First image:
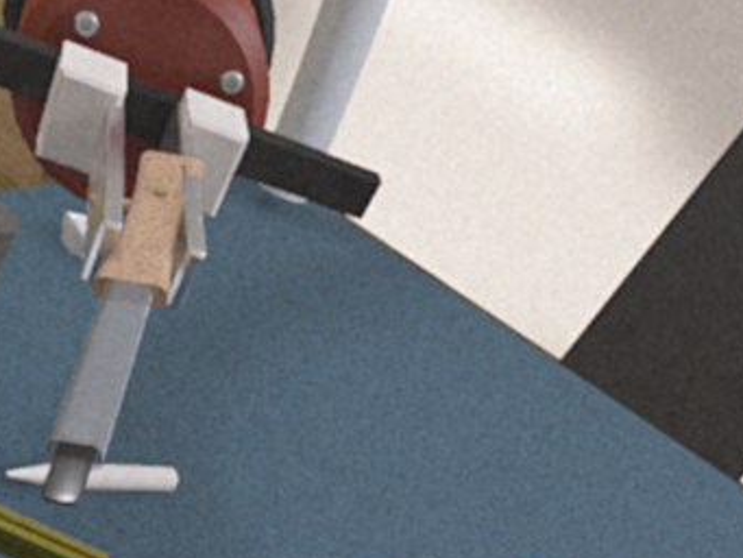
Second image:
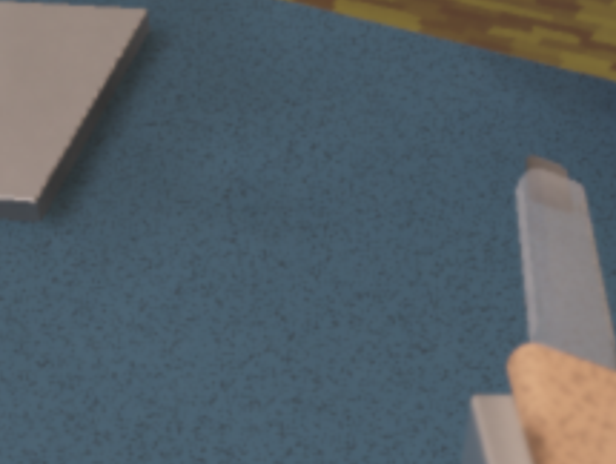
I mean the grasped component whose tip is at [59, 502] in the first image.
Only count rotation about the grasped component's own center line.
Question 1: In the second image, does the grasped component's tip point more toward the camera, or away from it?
Away
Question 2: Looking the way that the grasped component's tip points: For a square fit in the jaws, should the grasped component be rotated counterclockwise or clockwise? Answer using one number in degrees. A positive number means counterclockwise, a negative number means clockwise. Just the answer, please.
17
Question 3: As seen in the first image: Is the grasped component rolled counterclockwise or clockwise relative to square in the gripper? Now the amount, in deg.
17° counterclockwise
